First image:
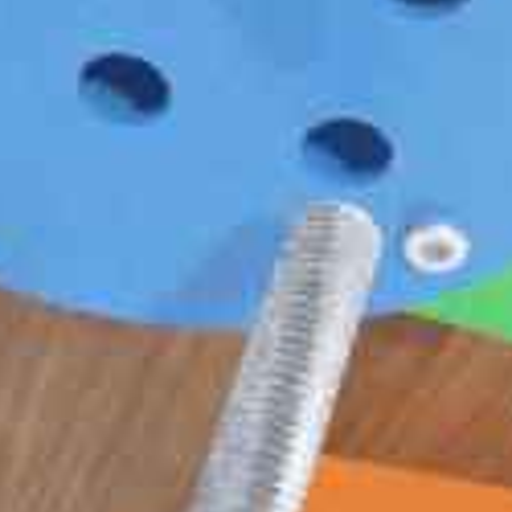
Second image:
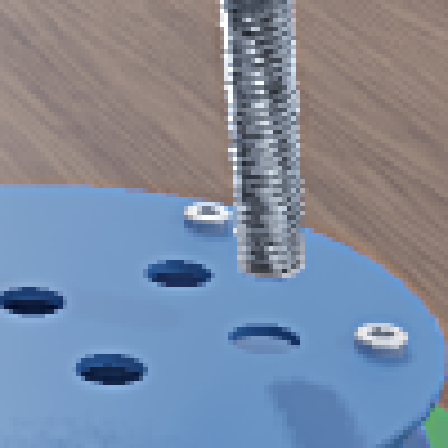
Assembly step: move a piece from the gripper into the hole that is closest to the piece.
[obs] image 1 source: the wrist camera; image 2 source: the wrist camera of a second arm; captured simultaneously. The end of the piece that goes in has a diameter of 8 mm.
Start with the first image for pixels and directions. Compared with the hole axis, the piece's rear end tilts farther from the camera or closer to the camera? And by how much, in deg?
0.9 degrees closer
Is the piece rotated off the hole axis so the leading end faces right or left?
Right
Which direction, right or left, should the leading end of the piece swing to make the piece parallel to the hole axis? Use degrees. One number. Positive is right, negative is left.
-8.3
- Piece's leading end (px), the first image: [337, 232]
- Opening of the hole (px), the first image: [346, 153]
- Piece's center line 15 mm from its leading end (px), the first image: [295, 360]
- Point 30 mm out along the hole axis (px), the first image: [313, 418]
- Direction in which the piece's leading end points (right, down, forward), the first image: [0.27, -0.76, 0.59]
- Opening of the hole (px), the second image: [264, 339]
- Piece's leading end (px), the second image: [271, 265]
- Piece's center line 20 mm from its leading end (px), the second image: [263, 113]
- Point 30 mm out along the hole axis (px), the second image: [282, 104]
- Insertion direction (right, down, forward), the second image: [0.03, 0.90, 0.44]
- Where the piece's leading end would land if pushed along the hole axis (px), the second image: [265, 339]
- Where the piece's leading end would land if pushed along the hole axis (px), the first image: [347, 154]
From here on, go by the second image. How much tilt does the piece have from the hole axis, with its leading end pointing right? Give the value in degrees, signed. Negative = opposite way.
6.4
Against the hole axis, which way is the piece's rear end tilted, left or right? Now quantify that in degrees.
6.4 degrees left
